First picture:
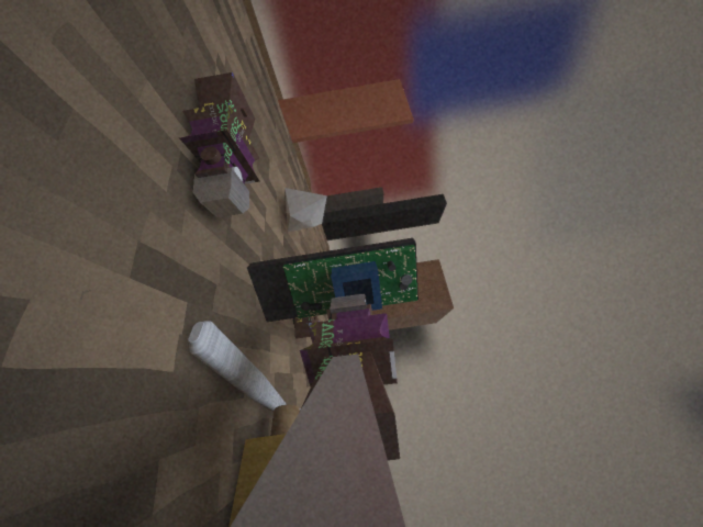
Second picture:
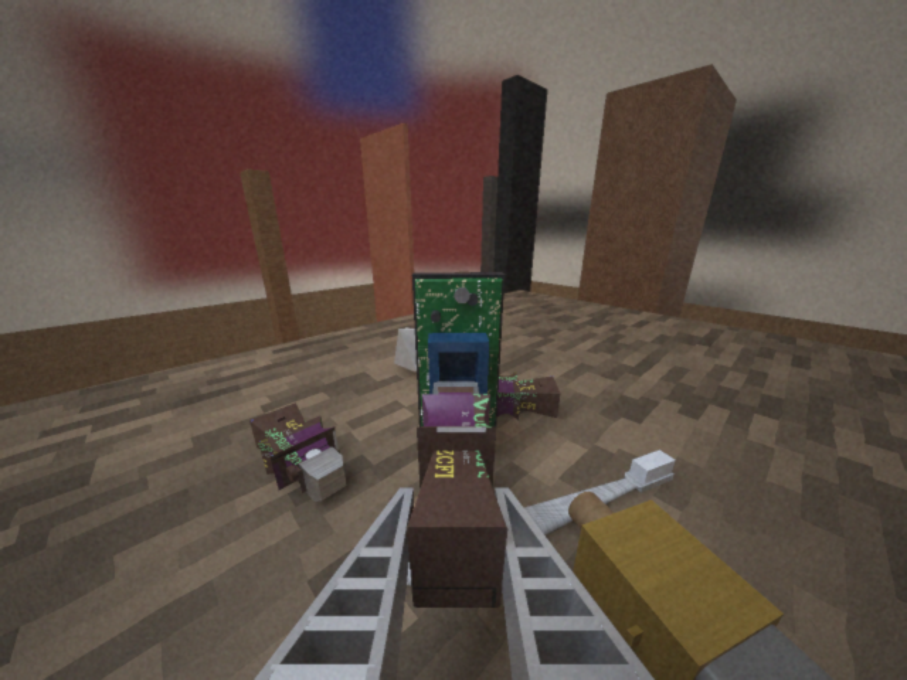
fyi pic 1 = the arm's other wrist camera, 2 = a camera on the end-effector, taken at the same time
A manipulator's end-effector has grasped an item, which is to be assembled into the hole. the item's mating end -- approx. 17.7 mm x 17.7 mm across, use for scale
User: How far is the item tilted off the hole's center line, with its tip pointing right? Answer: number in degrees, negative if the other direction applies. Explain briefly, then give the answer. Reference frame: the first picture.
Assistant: Tip at (350, 306)
30 mm back along its center line: (350, 341)
If it were straight, that would be at (353, 343)
The difference has a component of 2.7 px left
At about 2.24 px/mm, that's 2.7 / 2.24 = 1.2 mm
Its back end leans asin(1.2 / 30) = 2° that way, so its tip points right
Answer: 2
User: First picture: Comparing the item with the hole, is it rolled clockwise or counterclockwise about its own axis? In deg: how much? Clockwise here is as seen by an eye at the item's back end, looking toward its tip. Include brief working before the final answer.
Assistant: Across its tip, its midline runs from (338, 307) to (362, 304)
Matched to the hole, that would run from (338, 307) to (362, 304)
So it's rolled about 0°
Answer: 0°
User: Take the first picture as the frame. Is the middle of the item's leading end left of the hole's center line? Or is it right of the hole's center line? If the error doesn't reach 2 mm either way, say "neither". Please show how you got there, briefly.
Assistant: Tip at (350, 306), hole at (357, 293)
Gap along the axis ≈ 15.4 mm
Pushed straight in, it lands at (349, 292)
Its miss has a component of 7.9 px left
Scale that way ≈ 1.63 px/mm
Offset = 7.9 / 1.63 = 4.8 mm
Answer: left
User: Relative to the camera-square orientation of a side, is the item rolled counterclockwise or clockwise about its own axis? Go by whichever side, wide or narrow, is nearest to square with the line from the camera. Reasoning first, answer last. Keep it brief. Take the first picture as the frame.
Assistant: Across its tip, its midline runs from (338, 307) to (362, 304)
Square to the camera, that would run from (338, 305) to (362, 306)
So it's rolled about 9° counterclockwise
Answer: counterclockwise
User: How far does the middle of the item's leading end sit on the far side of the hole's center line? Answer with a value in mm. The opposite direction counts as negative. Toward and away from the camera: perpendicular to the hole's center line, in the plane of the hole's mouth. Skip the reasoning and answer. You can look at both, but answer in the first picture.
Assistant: -1.6
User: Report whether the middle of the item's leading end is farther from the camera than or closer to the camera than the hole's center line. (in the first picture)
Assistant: closer
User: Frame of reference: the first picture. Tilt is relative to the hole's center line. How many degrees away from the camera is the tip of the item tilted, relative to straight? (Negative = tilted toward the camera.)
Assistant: 2°
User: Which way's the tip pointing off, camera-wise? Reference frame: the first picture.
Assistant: Away from the camera.
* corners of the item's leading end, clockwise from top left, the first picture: (336, 297), (360, 294), (364, 314), (340, 317)
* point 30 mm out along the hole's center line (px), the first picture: (361, 323)
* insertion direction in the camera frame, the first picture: [-0.04, -0.42, 0.91]
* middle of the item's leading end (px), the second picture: (455, 395)
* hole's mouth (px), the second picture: (458, 369)
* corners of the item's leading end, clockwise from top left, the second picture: (440, 381), (471, 381), (470, 408), (440, 408)
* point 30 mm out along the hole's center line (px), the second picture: (462, 403)
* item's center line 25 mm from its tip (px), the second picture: (455, 432)
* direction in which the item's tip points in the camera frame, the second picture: [0.00, -0.40, 0.92]
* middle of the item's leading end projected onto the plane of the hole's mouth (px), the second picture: (454, 379)
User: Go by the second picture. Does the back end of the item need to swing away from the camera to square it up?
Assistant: No
